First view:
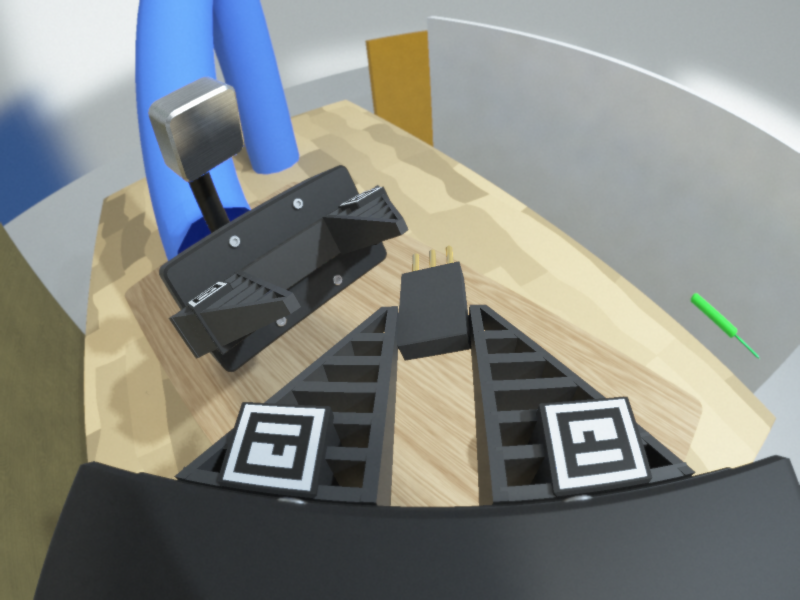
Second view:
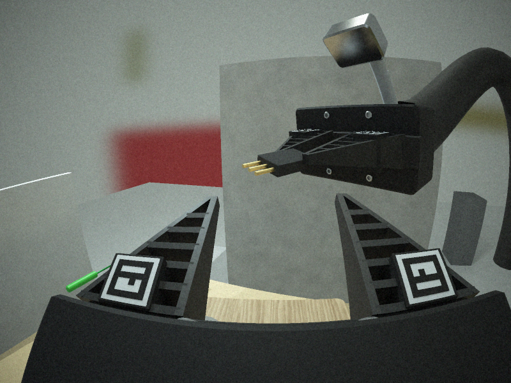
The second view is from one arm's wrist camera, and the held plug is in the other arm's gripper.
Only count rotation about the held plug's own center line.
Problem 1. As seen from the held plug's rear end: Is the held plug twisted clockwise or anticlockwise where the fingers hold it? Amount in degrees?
14° anticlockwise
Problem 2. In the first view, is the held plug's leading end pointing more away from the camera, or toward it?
away
